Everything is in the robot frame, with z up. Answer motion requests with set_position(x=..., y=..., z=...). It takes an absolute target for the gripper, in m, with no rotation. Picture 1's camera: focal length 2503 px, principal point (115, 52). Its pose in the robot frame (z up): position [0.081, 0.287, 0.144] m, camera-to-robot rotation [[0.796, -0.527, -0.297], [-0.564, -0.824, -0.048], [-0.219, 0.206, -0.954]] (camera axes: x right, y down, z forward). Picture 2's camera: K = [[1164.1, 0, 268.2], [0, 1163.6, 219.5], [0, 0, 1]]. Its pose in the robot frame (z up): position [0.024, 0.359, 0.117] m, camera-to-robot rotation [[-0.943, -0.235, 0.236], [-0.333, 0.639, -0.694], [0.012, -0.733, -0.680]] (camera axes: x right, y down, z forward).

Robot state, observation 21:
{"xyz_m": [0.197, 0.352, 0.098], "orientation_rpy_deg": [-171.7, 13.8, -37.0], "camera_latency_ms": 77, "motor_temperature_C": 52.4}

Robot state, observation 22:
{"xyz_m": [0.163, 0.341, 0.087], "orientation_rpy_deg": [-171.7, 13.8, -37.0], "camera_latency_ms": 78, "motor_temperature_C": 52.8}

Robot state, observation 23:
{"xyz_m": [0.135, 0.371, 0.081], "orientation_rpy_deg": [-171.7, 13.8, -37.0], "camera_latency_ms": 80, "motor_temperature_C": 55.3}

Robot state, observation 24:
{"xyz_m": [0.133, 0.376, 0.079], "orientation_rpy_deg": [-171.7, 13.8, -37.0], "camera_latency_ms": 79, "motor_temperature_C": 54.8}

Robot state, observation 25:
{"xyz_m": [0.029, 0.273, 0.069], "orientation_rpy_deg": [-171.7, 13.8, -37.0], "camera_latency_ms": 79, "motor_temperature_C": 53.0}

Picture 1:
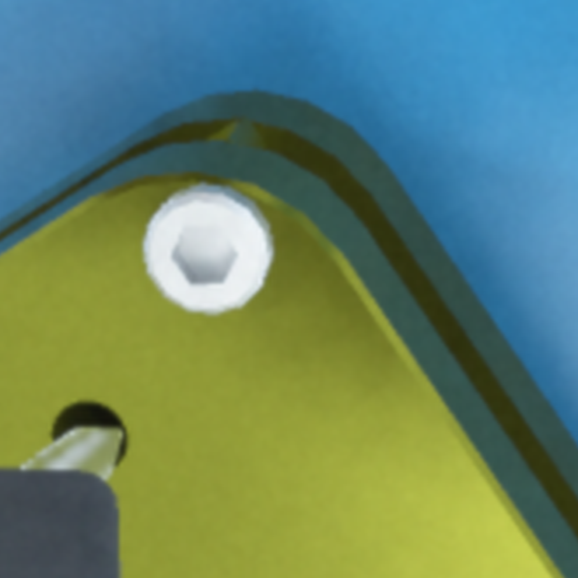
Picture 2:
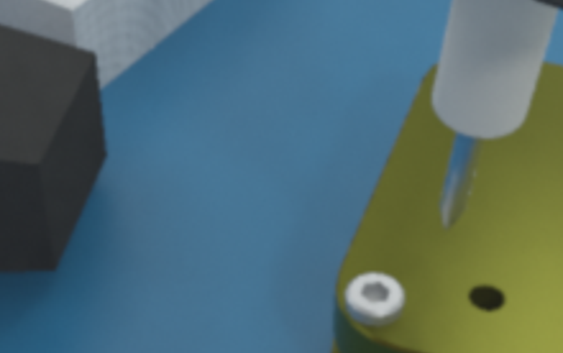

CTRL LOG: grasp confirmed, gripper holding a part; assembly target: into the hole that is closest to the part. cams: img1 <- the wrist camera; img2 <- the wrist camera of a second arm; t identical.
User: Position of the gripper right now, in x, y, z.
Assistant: [0.029, 0.273, 0.069]

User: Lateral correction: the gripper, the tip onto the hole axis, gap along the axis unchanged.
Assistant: set_position(x=0.023, y=0.272, z=0.069)

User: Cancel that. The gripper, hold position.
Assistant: set_position(x=0.029, y=0.273, z=0.069)
